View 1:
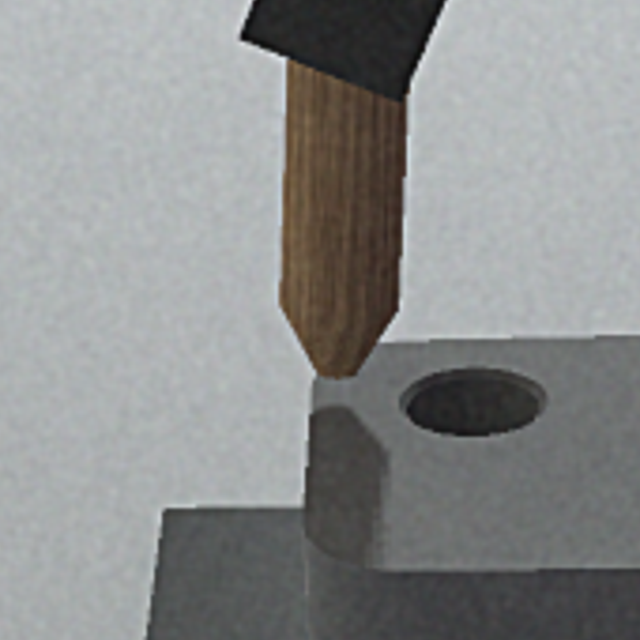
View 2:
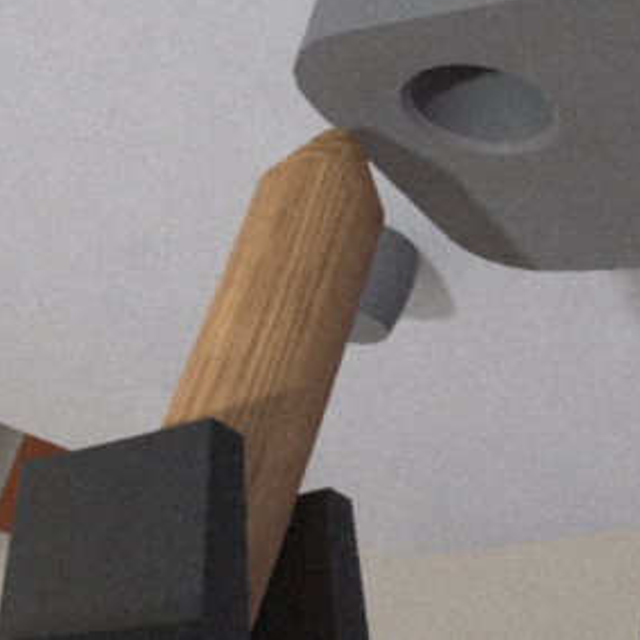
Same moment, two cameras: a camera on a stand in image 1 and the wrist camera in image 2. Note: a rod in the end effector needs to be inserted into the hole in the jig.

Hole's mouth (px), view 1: [473, 401]
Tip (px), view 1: [336, 371]
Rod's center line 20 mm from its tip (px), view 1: [342, 219]
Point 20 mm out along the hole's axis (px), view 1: [468, 255]
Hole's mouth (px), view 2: [480, 112]
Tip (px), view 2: [341, 142]
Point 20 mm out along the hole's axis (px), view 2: [441, 278]
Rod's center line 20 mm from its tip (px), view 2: [291, 288]
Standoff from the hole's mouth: 3.5 mm
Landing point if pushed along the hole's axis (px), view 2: [348, 117]
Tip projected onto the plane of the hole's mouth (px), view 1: [337, 396]
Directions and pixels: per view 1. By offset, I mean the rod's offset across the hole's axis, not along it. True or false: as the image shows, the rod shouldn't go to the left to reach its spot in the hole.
True
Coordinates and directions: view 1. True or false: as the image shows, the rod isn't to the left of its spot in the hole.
False
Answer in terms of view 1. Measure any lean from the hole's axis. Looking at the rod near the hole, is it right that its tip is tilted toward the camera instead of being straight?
Yes
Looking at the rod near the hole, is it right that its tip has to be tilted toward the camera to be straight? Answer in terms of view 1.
No
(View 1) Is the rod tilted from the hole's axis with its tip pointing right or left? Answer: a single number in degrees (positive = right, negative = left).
-4
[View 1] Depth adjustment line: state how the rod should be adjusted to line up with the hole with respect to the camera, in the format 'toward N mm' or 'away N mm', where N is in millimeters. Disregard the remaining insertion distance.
toward 2.5 mm
